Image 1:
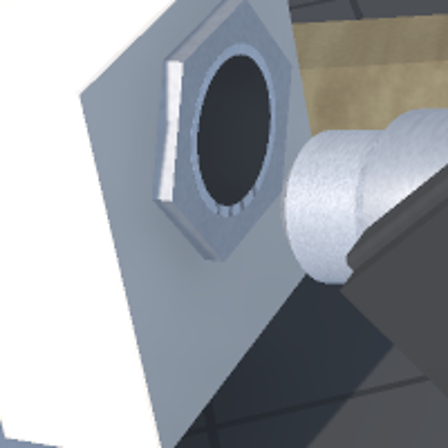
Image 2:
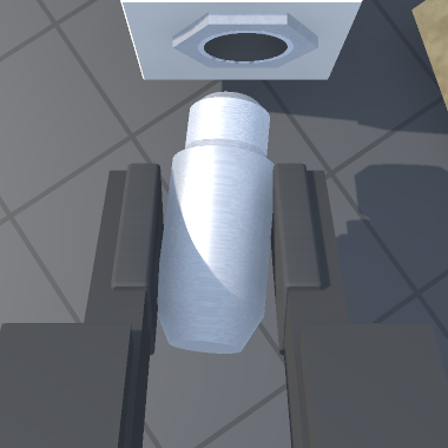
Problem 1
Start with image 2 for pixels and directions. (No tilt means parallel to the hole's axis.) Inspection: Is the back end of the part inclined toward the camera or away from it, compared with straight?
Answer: The back end is inclined 10° toward the camera.
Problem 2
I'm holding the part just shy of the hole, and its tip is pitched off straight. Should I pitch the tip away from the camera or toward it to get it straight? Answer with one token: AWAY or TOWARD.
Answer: TOWARD
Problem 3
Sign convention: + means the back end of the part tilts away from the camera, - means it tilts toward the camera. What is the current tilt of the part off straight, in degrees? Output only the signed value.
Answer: -10
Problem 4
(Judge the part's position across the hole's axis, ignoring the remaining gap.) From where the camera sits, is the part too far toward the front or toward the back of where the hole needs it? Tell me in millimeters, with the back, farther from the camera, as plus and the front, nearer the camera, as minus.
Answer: +7 mm
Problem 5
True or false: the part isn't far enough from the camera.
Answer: False
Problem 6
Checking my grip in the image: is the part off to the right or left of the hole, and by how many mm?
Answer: Left, 3 mm
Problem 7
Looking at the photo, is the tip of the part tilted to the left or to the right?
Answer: To the right.
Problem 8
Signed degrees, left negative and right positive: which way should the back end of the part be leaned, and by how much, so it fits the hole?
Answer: +6°
